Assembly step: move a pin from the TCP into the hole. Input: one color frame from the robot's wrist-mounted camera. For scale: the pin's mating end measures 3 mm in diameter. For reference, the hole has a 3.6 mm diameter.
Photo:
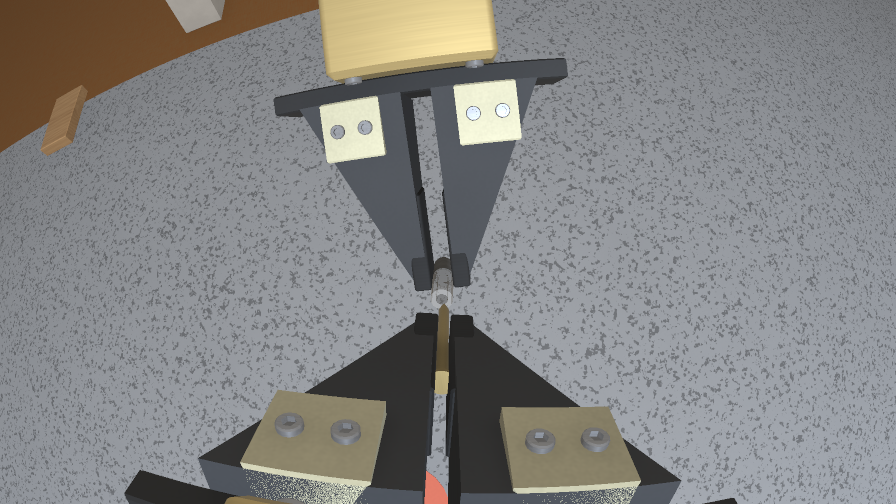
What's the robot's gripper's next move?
Tilt the pin's rear end 3° further from the camera, pivoting on its leading end. Move the pin 0.7 mm to the left and 0.7 mm nearer to the camera. Then slide it straight in.

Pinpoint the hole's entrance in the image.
(441, 299)

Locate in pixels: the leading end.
(444, 304)

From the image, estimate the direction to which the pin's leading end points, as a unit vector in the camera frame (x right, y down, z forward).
[0.01, -0.34, 0.94]

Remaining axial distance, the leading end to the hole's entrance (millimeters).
1.5 mm

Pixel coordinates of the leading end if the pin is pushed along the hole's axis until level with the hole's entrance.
(444, 301)

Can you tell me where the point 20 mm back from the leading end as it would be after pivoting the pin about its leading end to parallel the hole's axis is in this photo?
(441, 342)

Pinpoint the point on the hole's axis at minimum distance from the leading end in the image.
(441, 301)

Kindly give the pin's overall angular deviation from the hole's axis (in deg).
4
